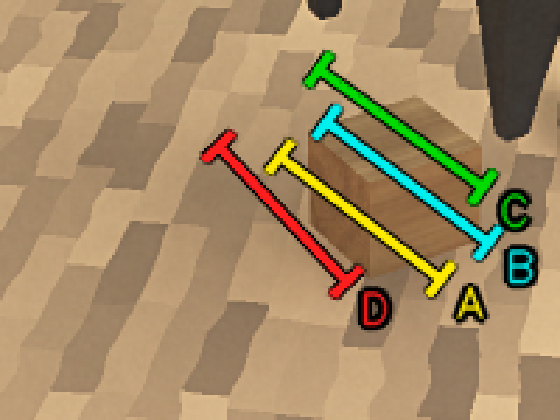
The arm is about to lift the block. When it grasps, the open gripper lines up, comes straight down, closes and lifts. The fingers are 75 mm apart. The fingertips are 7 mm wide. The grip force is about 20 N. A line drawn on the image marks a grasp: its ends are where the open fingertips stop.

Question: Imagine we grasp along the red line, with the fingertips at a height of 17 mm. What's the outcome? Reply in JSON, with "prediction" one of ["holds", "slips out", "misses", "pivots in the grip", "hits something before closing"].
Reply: {"prediction": "misses"}
